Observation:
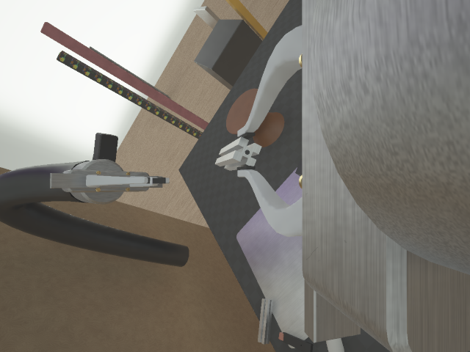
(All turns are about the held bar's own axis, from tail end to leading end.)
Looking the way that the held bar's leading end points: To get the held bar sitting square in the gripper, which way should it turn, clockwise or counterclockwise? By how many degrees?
22.9° counterclockwise
